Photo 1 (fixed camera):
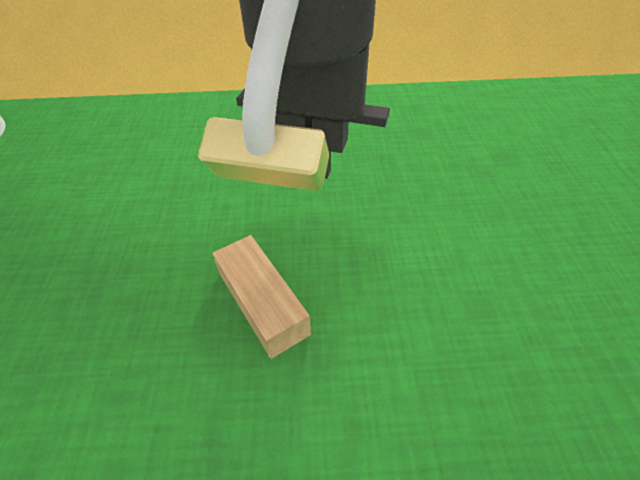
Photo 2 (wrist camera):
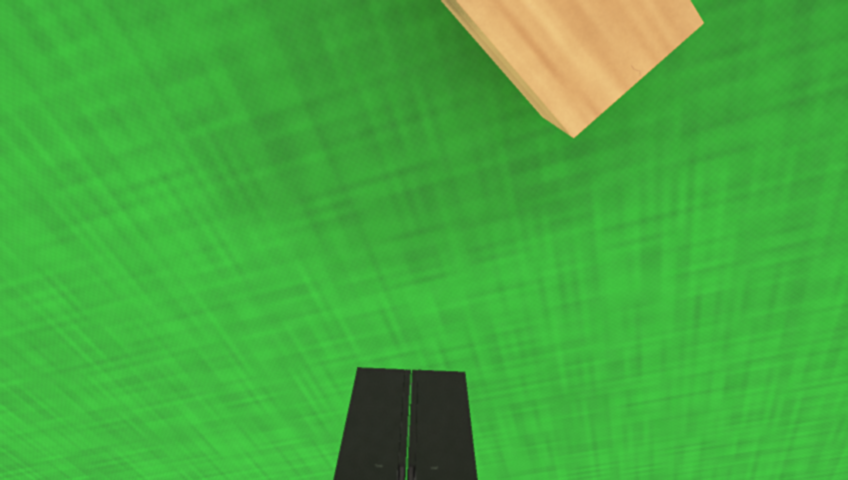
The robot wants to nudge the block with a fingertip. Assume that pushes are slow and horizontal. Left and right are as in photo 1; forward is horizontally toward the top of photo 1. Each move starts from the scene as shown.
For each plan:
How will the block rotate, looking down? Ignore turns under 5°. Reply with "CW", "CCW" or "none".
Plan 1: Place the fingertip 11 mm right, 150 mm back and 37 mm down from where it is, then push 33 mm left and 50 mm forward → none
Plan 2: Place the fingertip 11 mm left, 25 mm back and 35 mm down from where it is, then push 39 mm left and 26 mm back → CCW
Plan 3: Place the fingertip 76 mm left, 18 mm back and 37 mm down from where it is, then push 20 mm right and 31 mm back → none
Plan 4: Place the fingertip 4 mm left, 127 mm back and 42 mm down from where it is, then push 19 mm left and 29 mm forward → none
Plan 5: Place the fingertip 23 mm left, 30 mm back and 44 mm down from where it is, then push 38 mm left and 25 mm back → CCW
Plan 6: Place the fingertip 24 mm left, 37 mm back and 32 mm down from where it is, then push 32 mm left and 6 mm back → CCW
